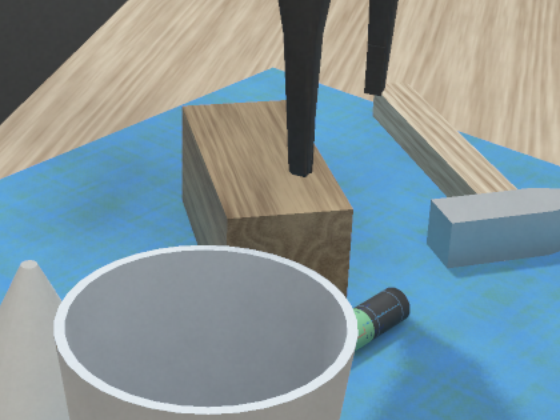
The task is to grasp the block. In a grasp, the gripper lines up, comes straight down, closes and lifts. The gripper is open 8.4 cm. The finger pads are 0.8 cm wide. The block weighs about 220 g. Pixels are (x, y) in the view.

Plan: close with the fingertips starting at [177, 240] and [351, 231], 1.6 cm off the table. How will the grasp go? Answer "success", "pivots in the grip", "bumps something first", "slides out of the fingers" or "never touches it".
success
